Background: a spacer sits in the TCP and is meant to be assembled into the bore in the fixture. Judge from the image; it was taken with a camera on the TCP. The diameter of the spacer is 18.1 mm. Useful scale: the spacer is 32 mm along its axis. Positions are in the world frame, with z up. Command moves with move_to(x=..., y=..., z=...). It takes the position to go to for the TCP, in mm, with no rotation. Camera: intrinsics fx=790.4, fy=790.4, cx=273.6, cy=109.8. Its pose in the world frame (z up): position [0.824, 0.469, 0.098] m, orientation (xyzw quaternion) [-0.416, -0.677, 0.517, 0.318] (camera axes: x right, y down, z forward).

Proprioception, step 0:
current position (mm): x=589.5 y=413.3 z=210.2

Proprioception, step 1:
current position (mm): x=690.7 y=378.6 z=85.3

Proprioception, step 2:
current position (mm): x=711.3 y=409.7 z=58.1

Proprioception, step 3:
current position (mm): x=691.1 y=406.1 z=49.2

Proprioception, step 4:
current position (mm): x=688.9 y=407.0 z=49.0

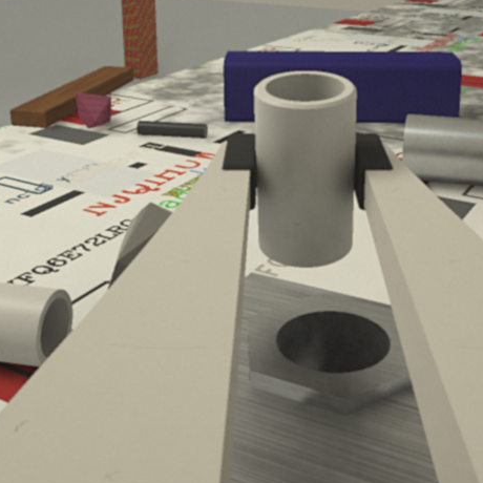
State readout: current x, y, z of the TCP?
x=688.9 y=407.0 z=49.0
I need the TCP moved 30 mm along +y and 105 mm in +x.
move_to(x=793.9, y=437.0, z=49.0)
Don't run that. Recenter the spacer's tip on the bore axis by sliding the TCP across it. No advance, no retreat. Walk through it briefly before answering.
Now at x=688.9 y=407.0 z=49.0
Move by x=13.0 y=11.4 z=0.0
x: 688.9 + 13.0 = 701.9
y: 407.0 + 11.4 = 418.4
z: 49.0 + 0.0 = 49.0
Answer: move_to(x=701.9, y=418.4, z=49.0)
